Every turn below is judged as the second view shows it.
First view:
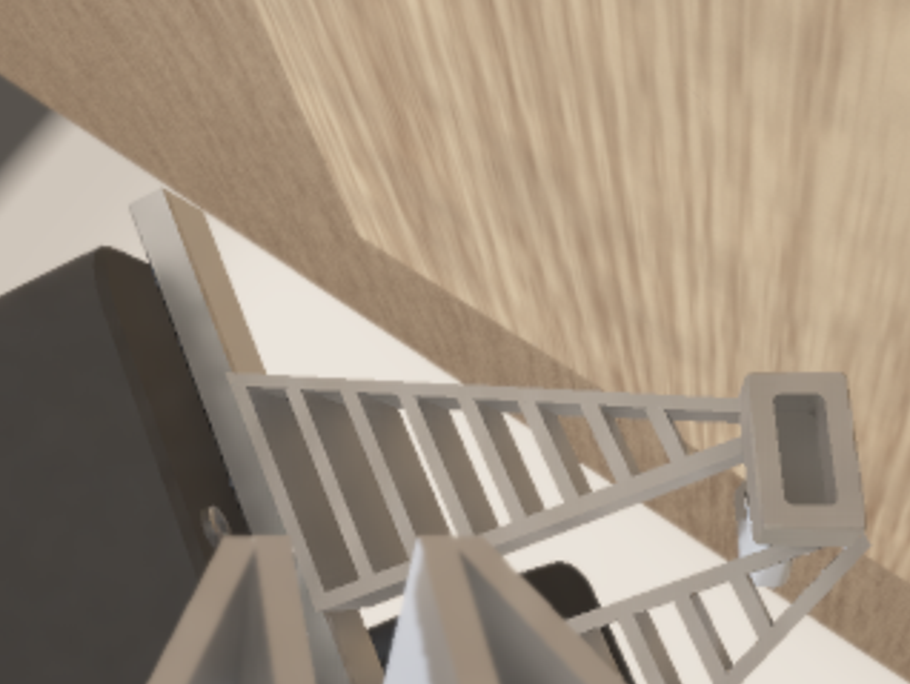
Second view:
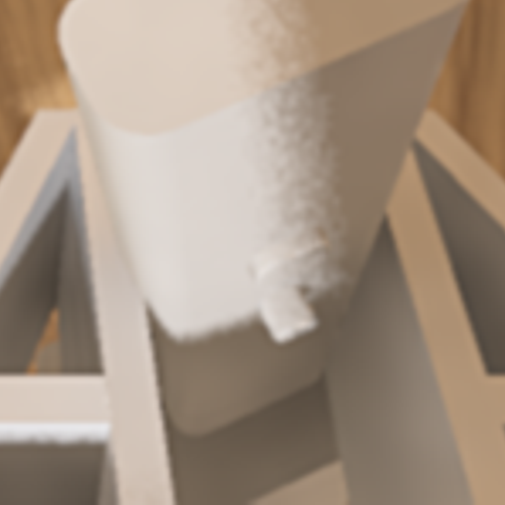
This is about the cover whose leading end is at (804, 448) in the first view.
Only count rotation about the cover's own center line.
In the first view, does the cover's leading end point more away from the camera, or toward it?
Toward

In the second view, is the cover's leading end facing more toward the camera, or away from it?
Away

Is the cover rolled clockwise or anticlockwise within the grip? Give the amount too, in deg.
22 deg anticlockwise
